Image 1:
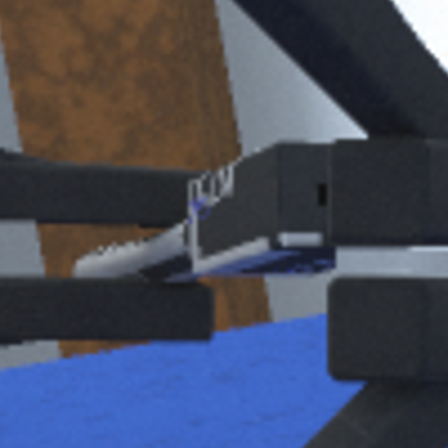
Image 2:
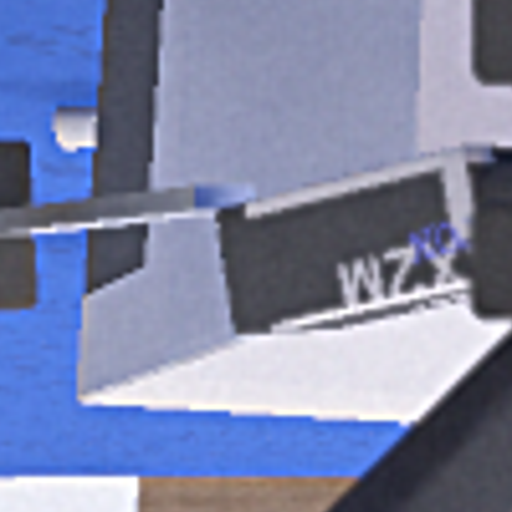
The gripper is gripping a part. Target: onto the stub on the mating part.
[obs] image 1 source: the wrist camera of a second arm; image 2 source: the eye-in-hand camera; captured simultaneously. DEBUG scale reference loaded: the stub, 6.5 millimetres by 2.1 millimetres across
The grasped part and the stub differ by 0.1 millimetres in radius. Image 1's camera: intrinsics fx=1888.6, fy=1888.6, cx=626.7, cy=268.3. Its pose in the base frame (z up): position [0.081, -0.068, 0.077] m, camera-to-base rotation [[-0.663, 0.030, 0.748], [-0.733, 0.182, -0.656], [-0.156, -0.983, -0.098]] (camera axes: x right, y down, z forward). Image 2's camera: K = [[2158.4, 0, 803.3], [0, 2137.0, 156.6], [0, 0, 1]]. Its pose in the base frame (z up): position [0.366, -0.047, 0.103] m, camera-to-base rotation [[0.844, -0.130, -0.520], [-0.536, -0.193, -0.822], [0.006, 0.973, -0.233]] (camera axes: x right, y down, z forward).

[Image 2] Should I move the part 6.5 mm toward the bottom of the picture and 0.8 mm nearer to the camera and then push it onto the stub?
Not yet. That move goes the wrong way. Tilt the part's rear end 7 deg toward the bottom of the picture and 9 deg nearer to the camera, pivoting on its leading end. Shift the part 6.5 mm toward the top of the picture and 0.8 mm nearer to the camera. Then guide it straight on.

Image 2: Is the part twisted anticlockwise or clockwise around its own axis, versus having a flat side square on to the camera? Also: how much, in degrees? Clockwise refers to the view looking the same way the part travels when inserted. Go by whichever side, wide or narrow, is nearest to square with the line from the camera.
Clockwise, 8 deg

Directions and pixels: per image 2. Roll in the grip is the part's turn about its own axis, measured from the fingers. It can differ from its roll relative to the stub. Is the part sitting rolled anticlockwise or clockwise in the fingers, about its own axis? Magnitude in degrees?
Clockwise, 2 deg

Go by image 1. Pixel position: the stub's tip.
(364, 260)

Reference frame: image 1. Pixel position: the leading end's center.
(348, 194)

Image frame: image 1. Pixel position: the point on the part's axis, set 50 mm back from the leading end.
(170, 259)

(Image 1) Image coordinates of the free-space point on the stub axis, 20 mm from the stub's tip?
(255, 259)

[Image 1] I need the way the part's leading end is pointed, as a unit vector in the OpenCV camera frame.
[0.55, -0.12, -0.83]

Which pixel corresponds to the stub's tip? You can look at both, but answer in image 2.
(225, 197)

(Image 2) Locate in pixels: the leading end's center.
(280, 271)

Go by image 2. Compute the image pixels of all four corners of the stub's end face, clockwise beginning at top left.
(194, 185), (254, 185), (255, 209), (195, 210)

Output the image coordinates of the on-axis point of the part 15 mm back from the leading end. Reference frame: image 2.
(432, 233)

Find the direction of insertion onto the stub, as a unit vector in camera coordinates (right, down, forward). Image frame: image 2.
[-0.84, 0.09, 0.53]

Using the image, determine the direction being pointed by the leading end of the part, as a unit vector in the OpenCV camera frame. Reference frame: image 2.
[-0.89, 0.22, 0.39]

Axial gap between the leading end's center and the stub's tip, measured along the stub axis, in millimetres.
4.5 mm

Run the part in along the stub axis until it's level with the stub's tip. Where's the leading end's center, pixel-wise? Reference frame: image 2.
(240, 274)

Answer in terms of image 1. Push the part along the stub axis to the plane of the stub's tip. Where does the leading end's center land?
(375, 193)

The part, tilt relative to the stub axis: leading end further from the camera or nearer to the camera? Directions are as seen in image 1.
Nearer

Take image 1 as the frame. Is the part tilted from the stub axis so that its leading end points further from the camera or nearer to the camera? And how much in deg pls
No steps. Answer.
Nearer, 8 deg
